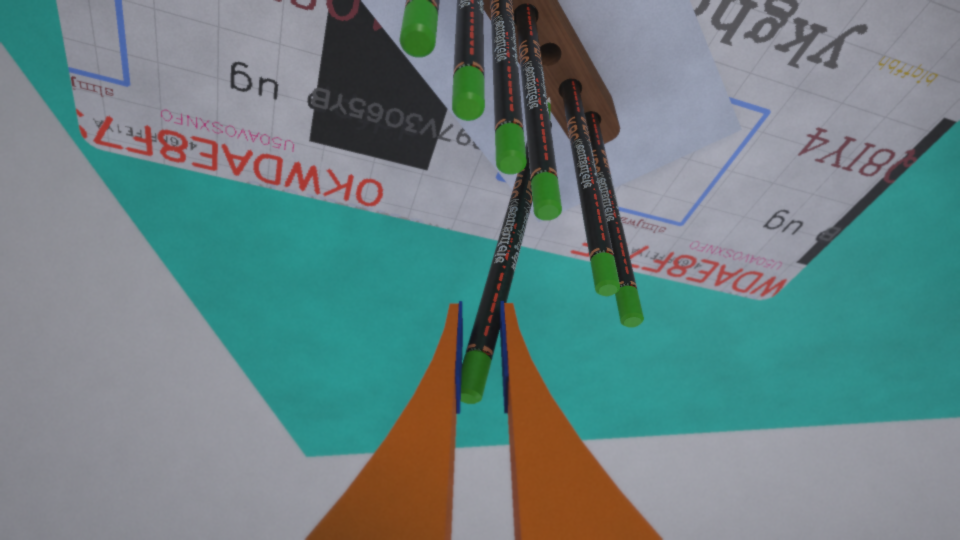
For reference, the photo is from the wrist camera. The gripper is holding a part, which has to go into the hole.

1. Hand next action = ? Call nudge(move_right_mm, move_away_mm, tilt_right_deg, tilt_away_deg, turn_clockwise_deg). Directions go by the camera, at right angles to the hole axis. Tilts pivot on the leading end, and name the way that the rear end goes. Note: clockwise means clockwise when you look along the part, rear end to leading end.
nudge(2.5, -6.8, 14, 0, 0)

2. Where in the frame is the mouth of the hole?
(549, 54)

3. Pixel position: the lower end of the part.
(549, 98)

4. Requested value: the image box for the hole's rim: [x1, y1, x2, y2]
[536, 42, 561, 65]

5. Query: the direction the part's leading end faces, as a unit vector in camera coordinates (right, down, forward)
[0.23, -0.76, 0.61]

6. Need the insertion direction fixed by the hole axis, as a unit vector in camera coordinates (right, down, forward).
[0.00, -0.74, 0.67]

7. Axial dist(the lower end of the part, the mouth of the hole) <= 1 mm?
No

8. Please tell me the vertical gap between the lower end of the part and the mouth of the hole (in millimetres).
20.7 mm

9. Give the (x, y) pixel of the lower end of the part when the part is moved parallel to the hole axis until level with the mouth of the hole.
(545, 70)

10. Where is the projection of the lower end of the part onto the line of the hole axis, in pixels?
(553, 81)

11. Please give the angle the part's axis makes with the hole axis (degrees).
14 degrees
